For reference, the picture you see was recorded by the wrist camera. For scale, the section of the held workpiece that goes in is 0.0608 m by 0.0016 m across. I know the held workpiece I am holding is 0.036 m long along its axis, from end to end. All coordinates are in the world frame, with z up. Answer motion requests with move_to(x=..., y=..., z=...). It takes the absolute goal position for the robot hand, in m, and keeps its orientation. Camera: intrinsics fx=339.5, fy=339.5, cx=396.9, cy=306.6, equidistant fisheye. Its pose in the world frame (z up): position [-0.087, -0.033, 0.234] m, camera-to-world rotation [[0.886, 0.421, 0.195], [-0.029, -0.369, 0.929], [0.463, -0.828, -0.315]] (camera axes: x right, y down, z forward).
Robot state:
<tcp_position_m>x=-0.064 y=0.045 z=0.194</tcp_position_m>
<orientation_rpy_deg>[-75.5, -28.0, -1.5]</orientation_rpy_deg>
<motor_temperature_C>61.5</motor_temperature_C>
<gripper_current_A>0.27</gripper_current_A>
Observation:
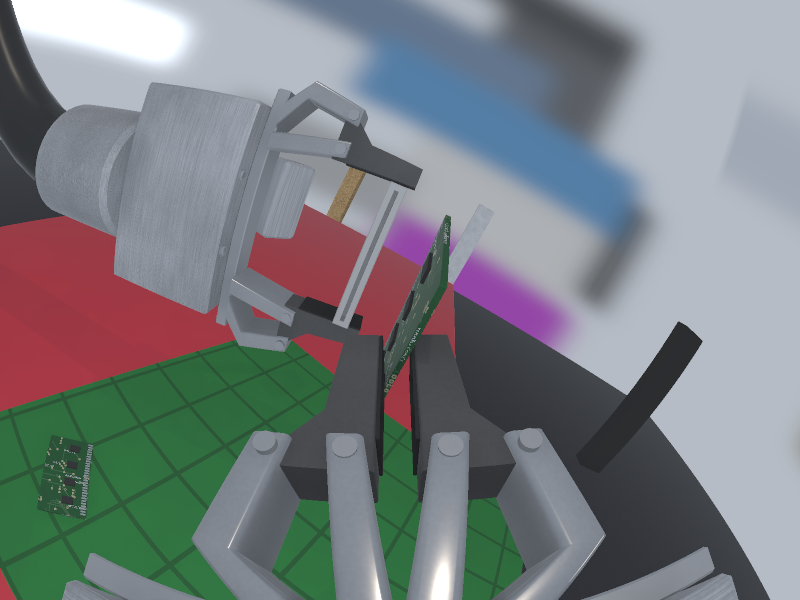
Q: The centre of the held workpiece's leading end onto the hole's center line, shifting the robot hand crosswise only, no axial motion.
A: move_to(x=-0.081, y=0.045, z=0.190)
